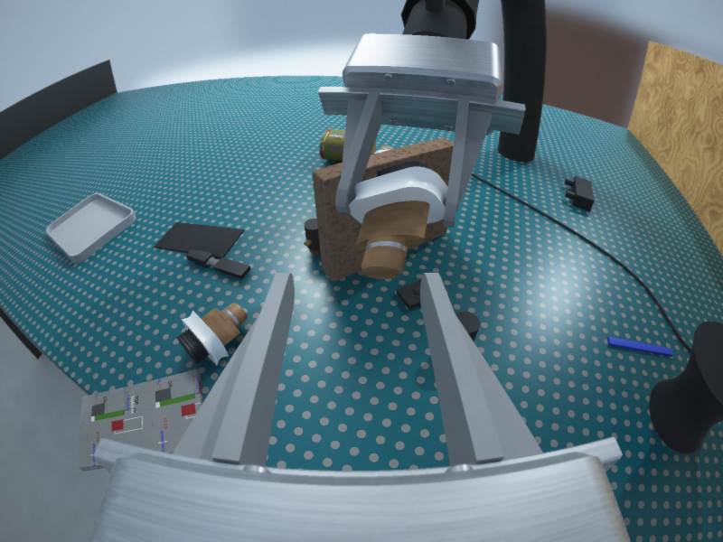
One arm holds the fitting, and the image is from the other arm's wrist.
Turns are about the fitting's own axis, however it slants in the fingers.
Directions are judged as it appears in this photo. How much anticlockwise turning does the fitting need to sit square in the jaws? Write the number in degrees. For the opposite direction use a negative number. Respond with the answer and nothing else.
-31

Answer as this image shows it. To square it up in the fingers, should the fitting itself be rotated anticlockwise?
No

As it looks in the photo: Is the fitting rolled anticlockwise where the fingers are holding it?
Yes

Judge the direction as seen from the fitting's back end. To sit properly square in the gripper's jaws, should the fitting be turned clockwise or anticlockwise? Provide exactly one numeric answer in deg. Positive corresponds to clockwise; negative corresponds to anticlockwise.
-31
